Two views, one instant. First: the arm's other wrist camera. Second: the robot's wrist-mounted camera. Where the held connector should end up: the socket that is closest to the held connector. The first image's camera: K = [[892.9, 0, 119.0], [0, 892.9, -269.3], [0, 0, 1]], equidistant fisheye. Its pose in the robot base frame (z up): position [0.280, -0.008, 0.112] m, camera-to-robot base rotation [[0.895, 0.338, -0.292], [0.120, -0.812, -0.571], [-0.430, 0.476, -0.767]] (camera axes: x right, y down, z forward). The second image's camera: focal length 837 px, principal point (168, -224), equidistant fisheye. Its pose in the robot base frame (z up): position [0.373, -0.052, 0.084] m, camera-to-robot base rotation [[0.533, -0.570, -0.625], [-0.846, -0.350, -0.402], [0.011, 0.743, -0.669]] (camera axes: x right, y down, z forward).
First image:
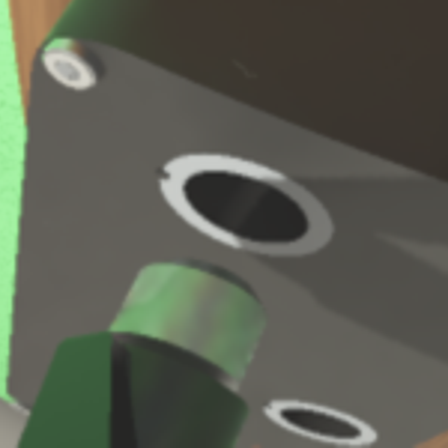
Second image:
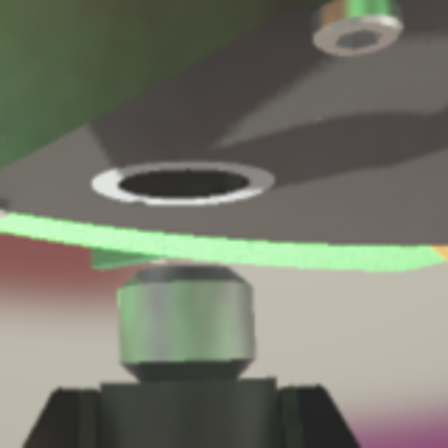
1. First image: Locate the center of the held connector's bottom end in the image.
(210, 282)

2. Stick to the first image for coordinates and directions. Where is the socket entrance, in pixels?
(244, 208)

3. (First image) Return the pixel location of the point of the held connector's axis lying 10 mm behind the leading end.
(176, 353)

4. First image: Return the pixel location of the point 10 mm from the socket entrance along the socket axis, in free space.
(214, 274)

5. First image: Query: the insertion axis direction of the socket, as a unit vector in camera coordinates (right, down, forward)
[0.43, -0.48, 0.77]

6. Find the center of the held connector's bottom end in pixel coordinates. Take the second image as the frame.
(184, 270)

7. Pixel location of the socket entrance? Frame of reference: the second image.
(183, 185)

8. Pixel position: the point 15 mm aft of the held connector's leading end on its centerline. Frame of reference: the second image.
(188, 389)

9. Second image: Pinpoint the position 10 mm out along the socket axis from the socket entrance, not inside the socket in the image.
(185, 261)

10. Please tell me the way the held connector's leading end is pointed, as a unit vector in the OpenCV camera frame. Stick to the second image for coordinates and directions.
[-0.02, -0.74, 0.67]

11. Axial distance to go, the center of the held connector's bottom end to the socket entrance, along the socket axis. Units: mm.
11.2 mm

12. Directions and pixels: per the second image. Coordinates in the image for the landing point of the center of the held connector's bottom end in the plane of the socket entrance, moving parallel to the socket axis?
(183, 185)

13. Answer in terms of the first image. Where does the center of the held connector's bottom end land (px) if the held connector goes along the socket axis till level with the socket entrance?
(244, 208)
